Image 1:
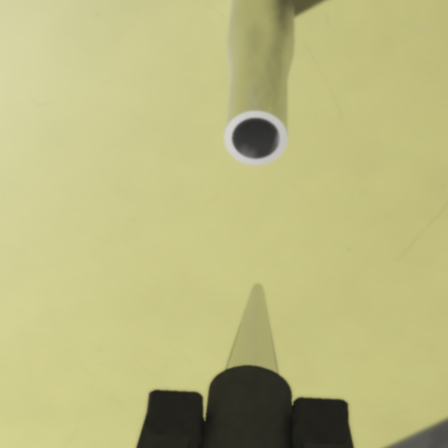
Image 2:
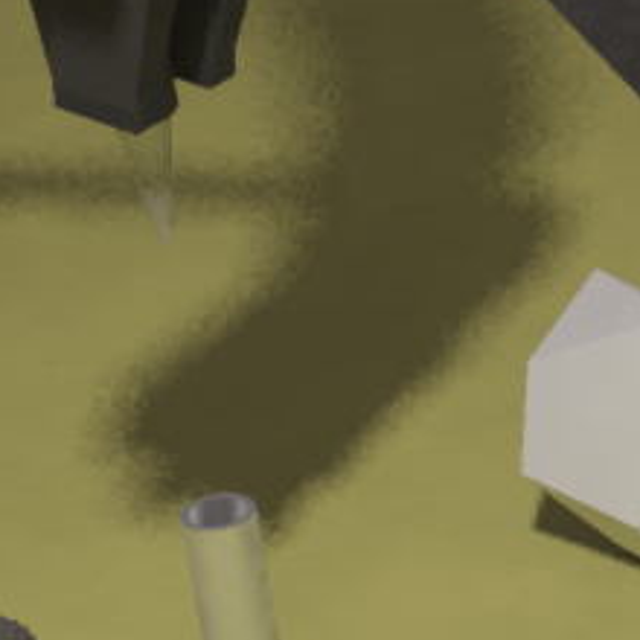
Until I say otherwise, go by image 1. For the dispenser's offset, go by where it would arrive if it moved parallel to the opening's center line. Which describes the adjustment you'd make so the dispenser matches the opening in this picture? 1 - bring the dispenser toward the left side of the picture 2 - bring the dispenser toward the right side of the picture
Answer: 1
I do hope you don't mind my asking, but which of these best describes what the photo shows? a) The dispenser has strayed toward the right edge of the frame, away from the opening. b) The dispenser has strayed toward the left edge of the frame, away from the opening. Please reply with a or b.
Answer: a
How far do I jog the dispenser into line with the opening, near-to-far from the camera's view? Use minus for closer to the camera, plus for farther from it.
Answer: +1.7 mm
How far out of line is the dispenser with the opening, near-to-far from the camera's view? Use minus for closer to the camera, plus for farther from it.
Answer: -1.7 mm
